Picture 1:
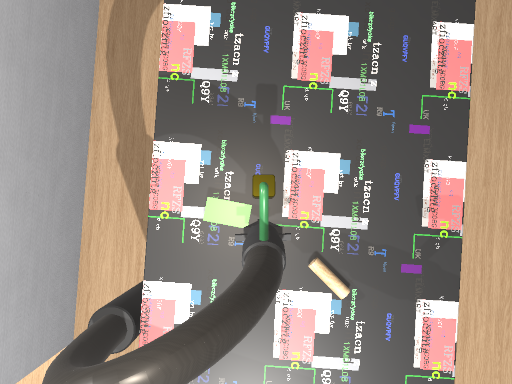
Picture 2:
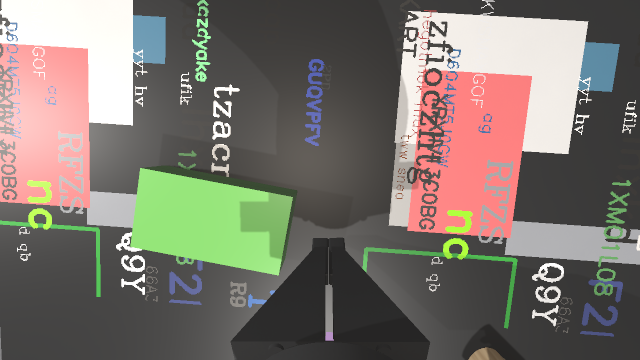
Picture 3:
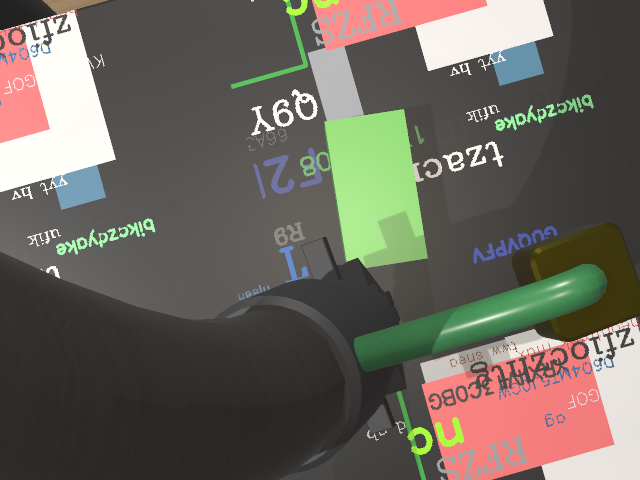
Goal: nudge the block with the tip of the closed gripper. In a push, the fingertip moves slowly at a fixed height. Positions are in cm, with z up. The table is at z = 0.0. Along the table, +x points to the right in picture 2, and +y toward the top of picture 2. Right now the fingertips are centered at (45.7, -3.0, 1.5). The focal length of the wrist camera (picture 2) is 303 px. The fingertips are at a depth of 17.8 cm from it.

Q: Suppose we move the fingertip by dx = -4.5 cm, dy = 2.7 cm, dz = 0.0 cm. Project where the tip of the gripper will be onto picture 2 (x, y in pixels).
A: (250, 196)

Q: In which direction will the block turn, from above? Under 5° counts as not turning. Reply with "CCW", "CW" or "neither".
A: CCW
